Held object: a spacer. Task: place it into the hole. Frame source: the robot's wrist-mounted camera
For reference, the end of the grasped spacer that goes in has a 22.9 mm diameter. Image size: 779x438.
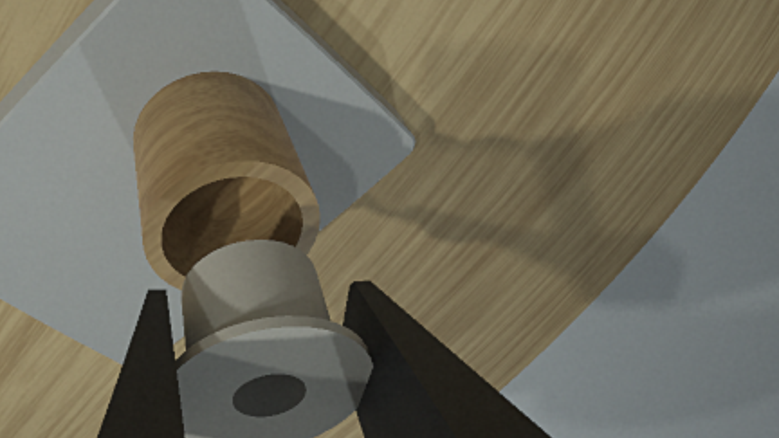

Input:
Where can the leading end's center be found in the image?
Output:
(249, 290)
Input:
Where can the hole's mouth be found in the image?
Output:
(232, 234)
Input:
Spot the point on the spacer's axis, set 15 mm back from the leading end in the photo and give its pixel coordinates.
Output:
(262, 360)
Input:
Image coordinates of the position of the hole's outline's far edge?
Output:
(244, 282)
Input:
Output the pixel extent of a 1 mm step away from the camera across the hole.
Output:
4.1
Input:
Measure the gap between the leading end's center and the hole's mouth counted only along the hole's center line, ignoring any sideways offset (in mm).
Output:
12.9 mm
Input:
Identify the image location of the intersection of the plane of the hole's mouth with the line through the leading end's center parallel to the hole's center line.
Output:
(237, 240)
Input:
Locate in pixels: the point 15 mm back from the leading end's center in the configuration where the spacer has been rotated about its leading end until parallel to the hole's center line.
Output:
(266, 359)
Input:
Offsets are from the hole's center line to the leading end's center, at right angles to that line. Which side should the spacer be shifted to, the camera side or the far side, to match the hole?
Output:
The camera side, 1.6 mm.
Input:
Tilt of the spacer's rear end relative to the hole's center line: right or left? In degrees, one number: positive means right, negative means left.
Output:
-2
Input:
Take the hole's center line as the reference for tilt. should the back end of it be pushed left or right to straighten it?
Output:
right
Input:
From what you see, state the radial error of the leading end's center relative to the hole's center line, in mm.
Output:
1.7 mm
